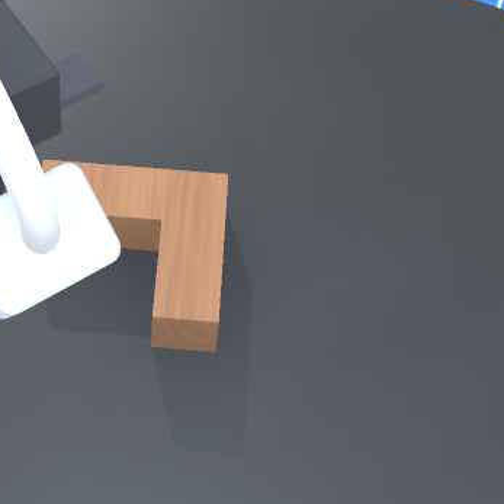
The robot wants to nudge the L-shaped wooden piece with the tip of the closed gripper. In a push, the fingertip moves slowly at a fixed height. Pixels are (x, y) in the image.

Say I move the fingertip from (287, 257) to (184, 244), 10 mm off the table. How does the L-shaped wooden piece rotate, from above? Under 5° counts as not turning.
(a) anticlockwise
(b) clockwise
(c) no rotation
c
